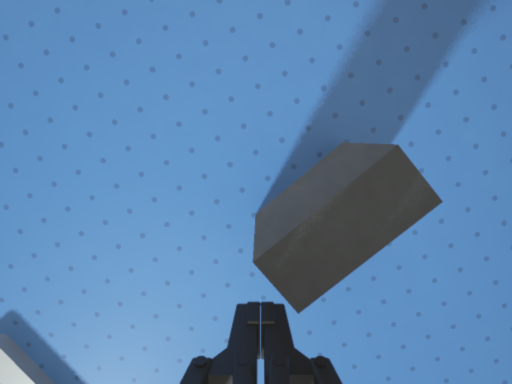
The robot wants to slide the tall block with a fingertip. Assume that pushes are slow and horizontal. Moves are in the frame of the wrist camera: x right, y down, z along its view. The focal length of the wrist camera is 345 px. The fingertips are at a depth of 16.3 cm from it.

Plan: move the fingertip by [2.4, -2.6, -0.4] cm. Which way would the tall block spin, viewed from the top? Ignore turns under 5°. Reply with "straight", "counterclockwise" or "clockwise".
counterclockwise

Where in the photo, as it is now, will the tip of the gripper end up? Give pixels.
[313, 266]

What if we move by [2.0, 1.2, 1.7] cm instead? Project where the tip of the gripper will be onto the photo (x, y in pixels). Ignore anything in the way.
[299, 329]

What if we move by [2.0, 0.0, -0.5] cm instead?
[303, 322]

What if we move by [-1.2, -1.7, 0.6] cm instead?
[236, 279]

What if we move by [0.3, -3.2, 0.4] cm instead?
[267, 250]

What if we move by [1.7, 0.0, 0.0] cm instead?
[296, 318]

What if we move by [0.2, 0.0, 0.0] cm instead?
[264, 318]
